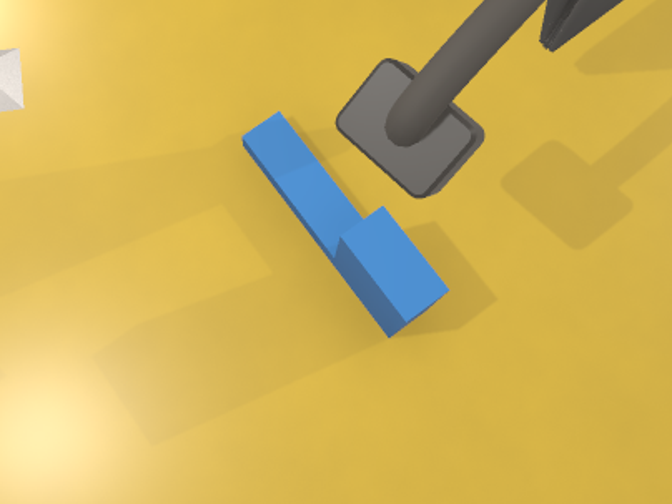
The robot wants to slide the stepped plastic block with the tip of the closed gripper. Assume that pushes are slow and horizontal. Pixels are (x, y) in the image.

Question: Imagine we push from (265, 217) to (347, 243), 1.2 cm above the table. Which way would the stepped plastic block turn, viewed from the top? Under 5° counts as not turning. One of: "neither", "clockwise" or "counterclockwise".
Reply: clockwise
